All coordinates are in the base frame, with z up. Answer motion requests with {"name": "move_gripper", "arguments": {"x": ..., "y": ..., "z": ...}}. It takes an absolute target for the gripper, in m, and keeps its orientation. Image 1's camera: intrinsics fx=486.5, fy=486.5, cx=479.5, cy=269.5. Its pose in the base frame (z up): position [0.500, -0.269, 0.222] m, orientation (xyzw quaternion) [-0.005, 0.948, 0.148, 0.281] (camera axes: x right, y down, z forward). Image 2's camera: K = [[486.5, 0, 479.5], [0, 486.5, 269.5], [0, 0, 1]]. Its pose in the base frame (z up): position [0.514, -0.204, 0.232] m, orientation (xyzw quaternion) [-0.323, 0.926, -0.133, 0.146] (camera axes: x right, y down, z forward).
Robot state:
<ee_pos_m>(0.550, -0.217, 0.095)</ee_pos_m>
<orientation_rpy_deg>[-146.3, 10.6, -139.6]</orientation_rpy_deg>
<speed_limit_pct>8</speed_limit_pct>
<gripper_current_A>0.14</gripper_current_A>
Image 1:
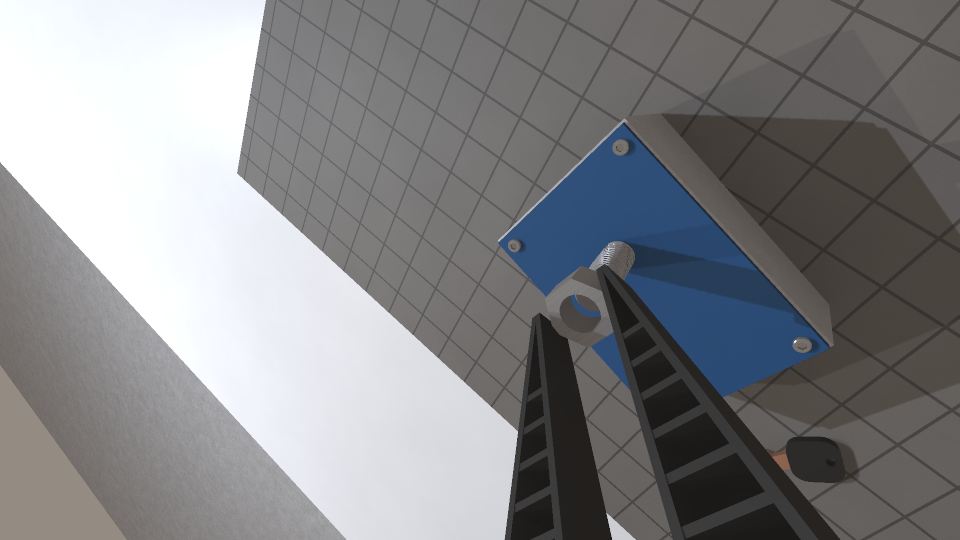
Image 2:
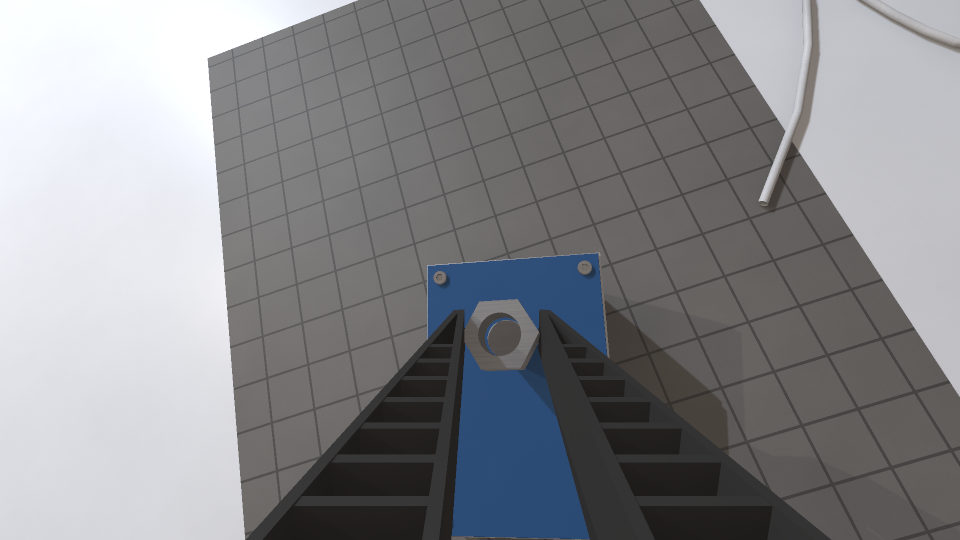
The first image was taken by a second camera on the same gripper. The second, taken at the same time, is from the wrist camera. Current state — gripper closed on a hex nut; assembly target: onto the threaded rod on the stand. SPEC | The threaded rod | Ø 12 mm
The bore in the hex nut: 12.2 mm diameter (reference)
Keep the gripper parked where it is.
{"name": "move_gripper", "arguments": {"x": 0.550, "y": -0.217, "z": 0.095}}
